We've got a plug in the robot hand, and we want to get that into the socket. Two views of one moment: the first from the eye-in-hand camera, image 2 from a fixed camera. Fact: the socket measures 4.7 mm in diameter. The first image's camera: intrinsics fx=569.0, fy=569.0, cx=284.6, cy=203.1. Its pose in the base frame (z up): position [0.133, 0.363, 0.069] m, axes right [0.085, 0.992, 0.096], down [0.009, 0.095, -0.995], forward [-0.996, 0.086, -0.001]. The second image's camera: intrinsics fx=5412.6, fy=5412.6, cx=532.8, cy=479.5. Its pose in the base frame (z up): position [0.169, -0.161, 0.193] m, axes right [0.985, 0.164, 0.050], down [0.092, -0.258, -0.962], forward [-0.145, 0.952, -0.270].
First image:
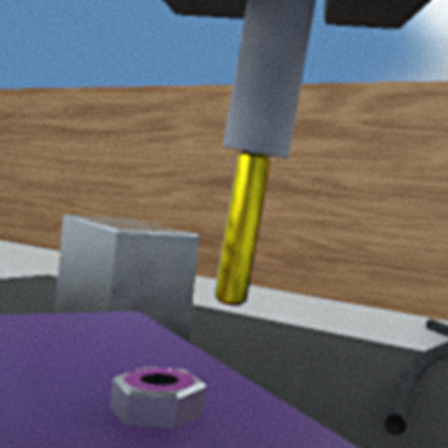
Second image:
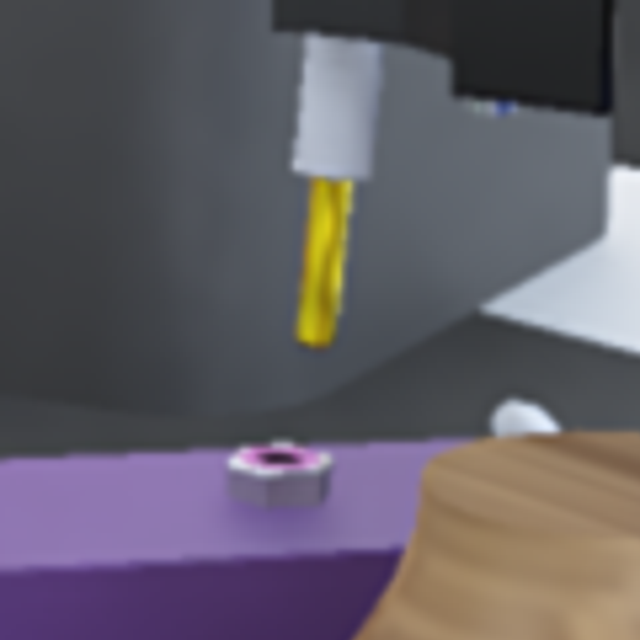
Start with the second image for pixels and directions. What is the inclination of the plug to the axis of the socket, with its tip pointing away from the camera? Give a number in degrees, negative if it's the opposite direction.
-4
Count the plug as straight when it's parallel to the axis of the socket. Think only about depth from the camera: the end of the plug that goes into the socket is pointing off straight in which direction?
Toward the camera
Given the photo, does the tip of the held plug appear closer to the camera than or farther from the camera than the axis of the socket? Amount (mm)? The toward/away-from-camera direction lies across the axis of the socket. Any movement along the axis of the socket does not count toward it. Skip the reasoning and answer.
7.0 mm farther
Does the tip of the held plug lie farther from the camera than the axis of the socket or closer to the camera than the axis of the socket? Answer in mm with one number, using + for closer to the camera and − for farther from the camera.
-7.0
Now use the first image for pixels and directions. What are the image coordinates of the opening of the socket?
(160, 379)
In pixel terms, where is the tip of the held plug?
(229, 303)
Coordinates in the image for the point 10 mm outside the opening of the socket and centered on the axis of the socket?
(167, 296)
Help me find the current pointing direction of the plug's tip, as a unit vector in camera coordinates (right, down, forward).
[-0.17, 0.98, 0.04]
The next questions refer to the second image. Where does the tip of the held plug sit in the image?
(314, 345)
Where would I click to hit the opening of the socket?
(280, 458)
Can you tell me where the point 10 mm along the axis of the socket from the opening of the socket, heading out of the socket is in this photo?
(283, 362)
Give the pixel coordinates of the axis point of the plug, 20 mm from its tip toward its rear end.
(334, 152)
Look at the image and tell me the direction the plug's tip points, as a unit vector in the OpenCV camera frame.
[-0.11, 0.97, 0.21]
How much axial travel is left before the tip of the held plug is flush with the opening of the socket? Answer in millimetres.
10.1 mm
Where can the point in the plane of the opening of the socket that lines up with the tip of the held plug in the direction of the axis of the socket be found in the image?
(310, 441)
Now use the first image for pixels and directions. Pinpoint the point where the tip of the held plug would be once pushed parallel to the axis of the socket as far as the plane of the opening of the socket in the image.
(221, 388)
